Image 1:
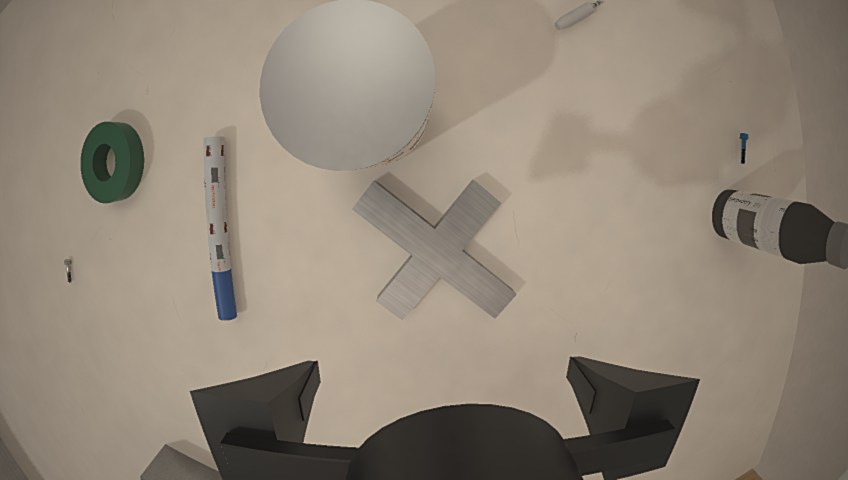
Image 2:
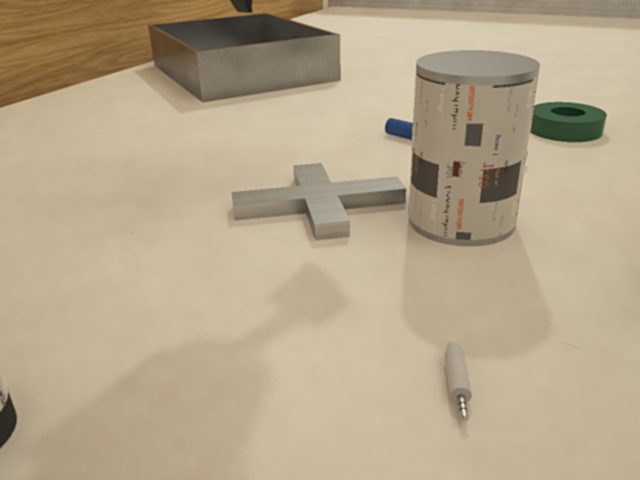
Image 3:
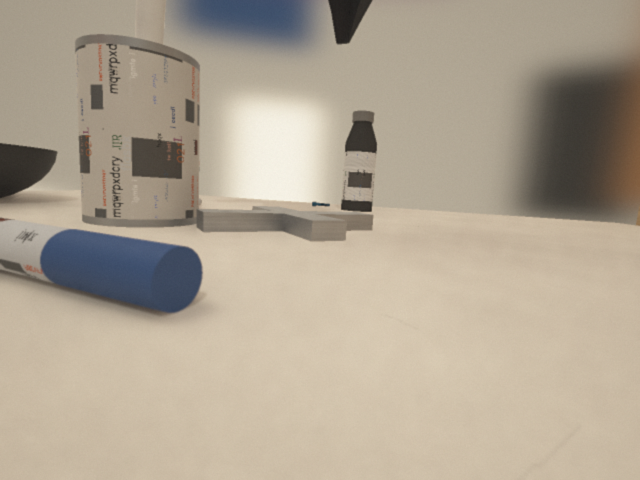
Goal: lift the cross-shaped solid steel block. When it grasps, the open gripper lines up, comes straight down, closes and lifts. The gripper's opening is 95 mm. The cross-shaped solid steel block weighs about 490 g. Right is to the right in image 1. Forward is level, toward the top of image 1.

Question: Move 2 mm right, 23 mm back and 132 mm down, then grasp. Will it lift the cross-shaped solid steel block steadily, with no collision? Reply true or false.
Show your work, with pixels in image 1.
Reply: Open fingertips: [370, 301] and [501, 300]
Their height above the table: 10 mm
Way in: a finger hits the cross-shaped solid steel block at [502, 307].
Answer: false

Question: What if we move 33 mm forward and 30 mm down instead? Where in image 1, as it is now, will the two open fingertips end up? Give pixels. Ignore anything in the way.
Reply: [329, 266] and [552, 265]

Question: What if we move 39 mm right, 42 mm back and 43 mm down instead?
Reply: [423, 396] and [593, 385]

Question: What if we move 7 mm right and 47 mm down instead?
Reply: [356, 320] and [547, 318]

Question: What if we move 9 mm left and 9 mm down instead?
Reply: [302, 357] and [539, 357]

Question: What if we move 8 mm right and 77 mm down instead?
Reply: [366, 298] and [532, 297]

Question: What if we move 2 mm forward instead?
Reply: [318, 366] and [568, 362]

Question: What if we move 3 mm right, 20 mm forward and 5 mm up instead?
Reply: [317, 330] and [586, 326]
